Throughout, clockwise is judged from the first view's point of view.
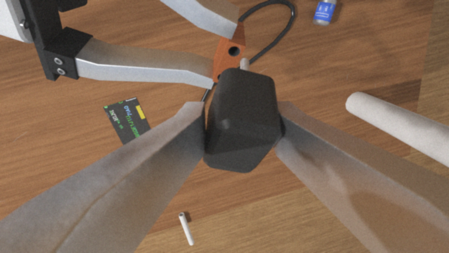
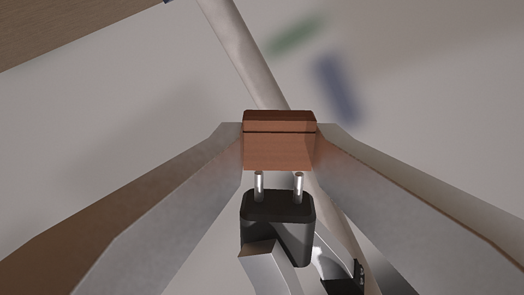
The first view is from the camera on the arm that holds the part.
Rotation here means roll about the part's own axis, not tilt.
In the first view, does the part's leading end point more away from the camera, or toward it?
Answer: Away

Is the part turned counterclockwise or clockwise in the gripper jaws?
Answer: Clockwise

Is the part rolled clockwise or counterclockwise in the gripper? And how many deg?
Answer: Clockwise, 16°
